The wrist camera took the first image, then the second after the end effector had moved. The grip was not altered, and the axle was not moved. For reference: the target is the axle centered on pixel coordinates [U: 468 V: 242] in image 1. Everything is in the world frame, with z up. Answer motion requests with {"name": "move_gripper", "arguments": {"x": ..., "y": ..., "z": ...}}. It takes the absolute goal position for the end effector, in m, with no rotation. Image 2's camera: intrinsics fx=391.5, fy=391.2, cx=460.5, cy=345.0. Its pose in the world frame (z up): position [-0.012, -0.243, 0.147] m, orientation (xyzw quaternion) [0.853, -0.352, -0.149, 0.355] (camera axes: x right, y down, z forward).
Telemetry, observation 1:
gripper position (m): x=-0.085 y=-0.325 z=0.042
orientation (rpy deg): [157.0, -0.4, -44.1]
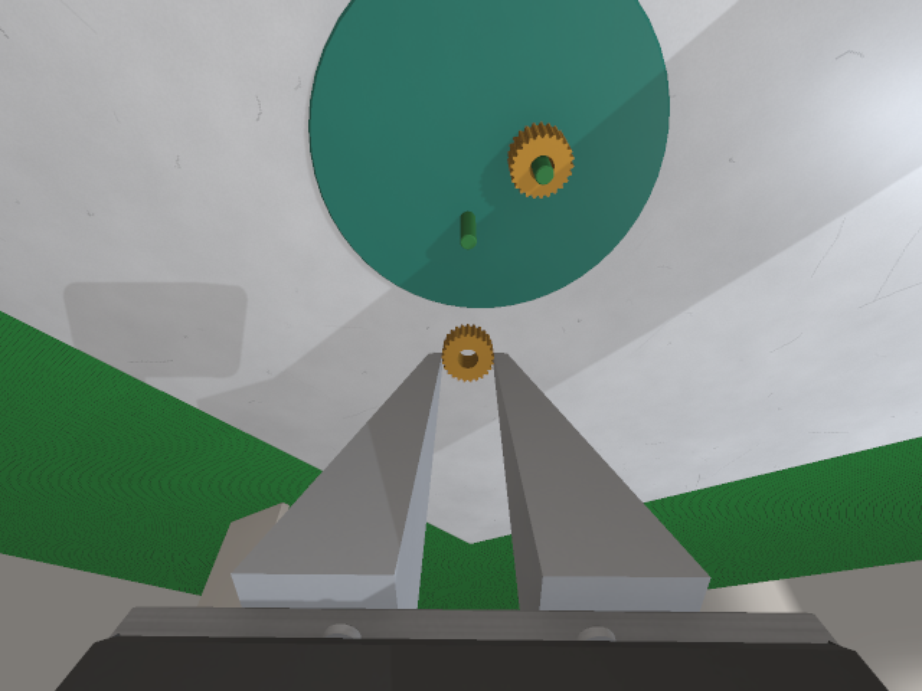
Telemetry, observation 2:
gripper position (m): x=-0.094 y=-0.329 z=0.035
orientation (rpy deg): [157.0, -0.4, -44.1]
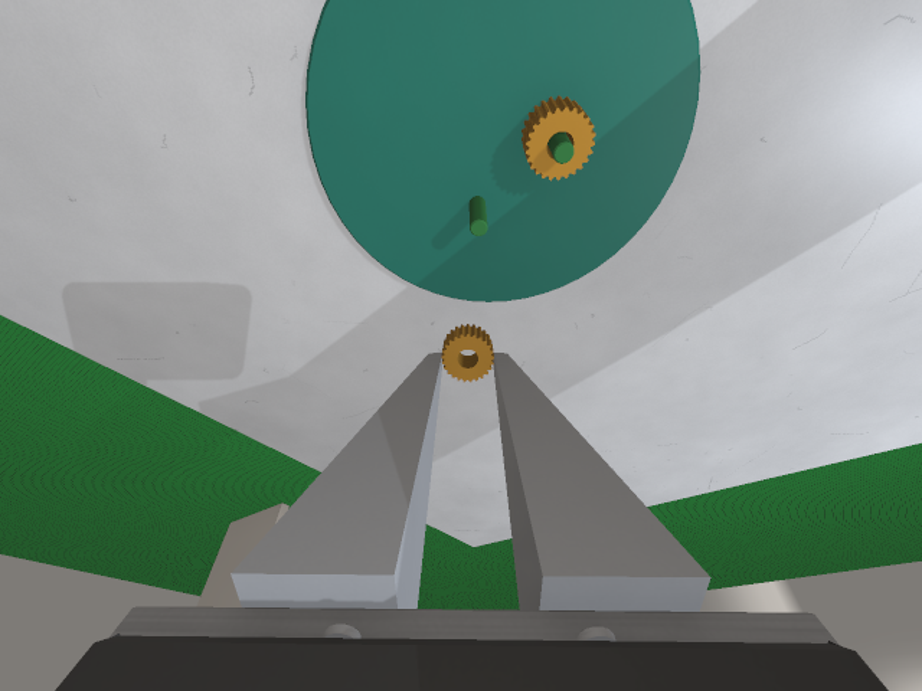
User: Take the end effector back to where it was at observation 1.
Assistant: {"name": "move_gripper", "arguments": {"x": -0.085, "y": -0.325, "z": 0.042}}

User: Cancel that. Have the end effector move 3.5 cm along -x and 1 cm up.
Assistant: {"name": "move_gripper", "arguments": {"x": -0.129, "y": -0.329, "z": 0.045}}
